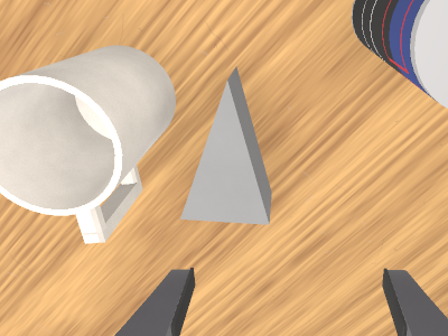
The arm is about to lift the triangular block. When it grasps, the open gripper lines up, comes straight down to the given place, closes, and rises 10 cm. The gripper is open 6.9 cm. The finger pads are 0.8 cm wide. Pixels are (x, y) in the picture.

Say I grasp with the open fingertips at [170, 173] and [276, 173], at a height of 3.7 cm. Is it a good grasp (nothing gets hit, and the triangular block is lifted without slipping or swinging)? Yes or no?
Yes
